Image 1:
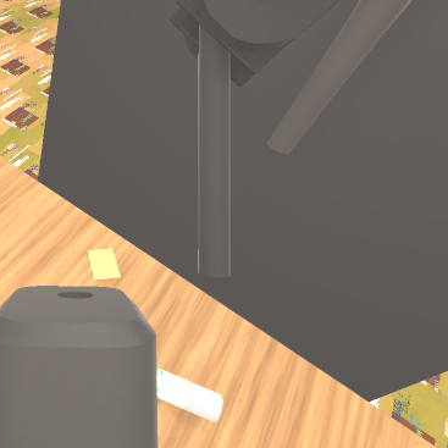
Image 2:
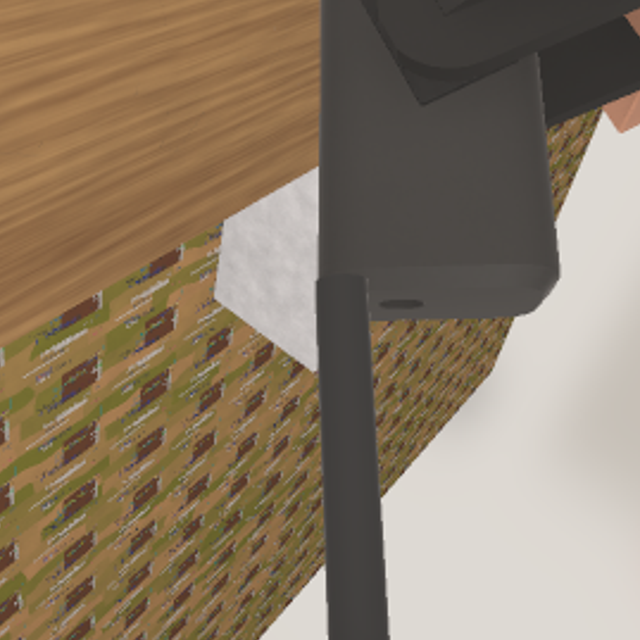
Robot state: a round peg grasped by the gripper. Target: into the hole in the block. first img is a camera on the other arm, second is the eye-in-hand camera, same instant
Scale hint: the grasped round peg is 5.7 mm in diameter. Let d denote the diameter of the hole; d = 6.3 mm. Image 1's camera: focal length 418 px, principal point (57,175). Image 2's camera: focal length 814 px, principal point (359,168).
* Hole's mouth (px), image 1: (75,294)
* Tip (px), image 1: (213,274)
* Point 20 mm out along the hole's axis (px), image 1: (75,181)
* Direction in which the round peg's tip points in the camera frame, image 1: [-0.02, 1.00, -0.04]
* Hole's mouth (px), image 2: (401,304)
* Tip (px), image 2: (340,281)
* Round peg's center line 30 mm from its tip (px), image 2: (356,591)
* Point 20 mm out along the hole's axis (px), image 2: (405,457)
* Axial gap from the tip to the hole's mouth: 3.0 mm
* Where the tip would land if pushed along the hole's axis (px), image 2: (340,254)
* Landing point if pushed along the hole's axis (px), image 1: (214,290)
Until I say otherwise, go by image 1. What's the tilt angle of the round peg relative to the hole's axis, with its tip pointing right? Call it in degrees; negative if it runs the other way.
-1
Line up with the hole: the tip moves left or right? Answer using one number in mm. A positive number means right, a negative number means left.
-24.8
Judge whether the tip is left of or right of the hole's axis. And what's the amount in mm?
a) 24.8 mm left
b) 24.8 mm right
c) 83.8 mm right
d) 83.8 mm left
b
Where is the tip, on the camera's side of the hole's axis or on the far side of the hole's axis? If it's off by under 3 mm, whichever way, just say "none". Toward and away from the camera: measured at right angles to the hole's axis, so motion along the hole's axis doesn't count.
Far side
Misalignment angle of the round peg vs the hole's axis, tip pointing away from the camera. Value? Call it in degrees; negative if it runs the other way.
+3
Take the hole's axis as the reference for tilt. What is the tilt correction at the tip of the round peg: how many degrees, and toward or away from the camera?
3° toward the camera
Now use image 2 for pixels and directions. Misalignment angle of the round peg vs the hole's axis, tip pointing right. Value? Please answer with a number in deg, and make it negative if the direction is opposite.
-3
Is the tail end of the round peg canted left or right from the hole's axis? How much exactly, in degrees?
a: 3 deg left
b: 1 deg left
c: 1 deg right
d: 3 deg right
d
